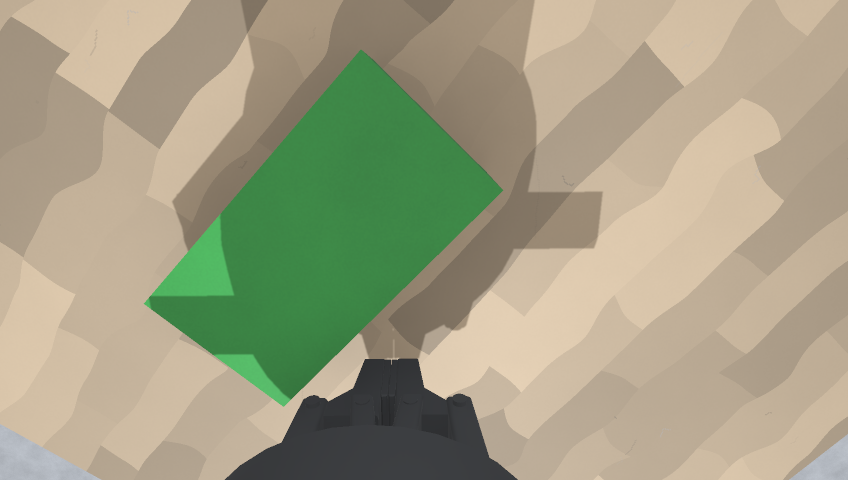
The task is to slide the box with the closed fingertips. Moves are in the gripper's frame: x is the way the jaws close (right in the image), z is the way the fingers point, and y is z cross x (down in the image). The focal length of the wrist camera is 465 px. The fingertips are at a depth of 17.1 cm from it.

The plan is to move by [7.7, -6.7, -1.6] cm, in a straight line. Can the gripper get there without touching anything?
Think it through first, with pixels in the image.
Path of the gripper's tip: [391, 378] to [645, 211]
Height above the table: 1.4 cm to 3.0 cm
Nothing is in the way.
Answer: Yes.

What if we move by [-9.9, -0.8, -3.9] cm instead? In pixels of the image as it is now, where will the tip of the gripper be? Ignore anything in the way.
[32, 438]

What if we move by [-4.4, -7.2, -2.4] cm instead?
[219, 204]

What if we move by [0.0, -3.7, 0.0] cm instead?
[389, 287]

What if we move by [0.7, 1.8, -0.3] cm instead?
[411, 425]

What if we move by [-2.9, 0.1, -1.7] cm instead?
[301, 412]

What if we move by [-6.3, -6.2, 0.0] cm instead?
[194, 215]
